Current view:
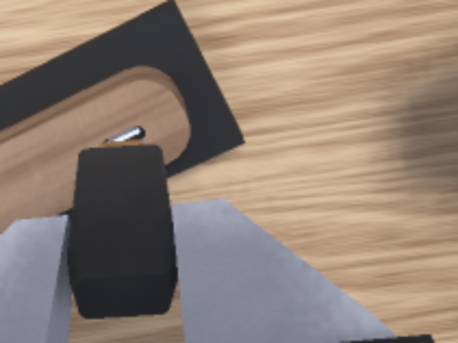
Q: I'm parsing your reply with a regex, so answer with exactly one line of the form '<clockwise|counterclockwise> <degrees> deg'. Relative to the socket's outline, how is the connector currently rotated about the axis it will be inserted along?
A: clockwise 24 deg
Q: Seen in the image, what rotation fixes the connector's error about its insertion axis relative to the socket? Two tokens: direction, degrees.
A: anticlockwise 24
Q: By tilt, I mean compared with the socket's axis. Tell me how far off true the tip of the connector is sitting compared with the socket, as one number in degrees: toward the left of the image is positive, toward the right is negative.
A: 2°
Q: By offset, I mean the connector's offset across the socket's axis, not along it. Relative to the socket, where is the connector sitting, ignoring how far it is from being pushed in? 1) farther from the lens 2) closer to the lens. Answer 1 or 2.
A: 2
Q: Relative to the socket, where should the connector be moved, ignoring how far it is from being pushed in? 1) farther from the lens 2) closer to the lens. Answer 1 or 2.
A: 1
